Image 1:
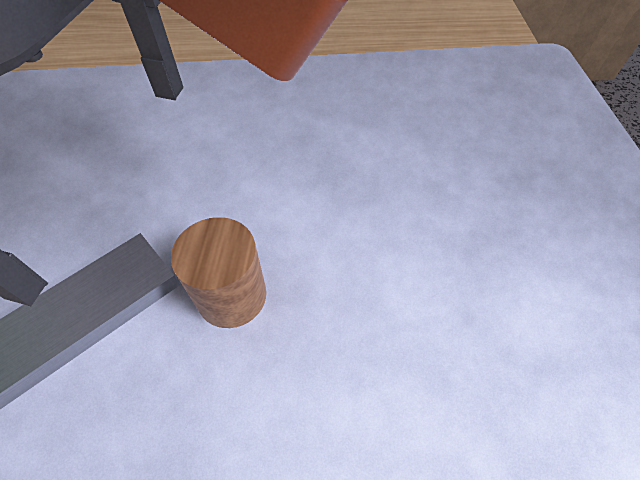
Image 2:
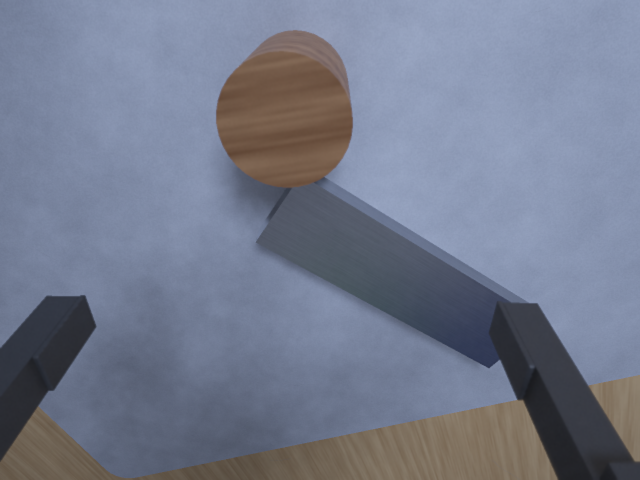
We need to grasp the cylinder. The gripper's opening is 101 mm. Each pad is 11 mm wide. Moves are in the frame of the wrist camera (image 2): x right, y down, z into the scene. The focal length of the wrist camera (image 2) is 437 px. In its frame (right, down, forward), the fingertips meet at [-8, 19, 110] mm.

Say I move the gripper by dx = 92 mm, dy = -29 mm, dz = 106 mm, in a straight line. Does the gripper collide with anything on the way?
Yes

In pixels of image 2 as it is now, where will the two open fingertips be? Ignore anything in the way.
[387, 218] and [593, 220]

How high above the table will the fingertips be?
4 mm

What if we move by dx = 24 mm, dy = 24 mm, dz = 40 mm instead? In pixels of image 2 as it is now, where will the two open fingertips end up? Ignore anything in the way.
[221, 361] and [517, 366]

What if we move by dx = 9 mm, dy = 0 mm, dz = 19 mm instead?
[156, 300] and [498, 305]

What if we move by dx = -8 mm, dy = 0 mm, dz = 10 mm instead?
[82, 305] and [450, 310]

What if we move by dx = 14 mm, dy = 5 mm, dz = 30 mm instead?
[184, 311] and [499, 316]

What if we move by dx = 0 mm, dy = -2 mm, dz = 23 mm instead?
[130, 292] and [462, 297]

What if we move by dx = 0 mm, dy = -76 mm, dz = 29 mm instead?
[139, 59] and [456, 60]
